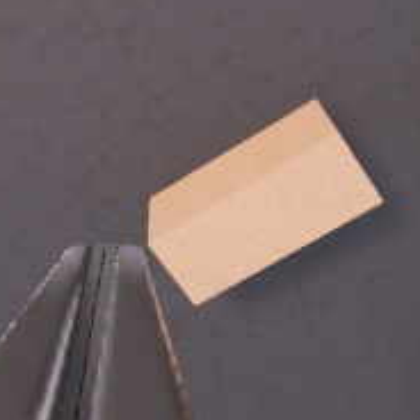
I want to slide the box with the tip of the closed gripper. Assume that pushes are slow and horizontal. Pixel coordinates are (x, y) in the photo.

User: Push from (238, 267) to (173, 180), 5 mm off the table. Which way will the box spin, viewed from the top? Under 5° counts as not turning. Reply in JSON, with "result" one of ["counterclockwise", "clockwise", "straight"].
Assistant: {"result": "clockwise"}
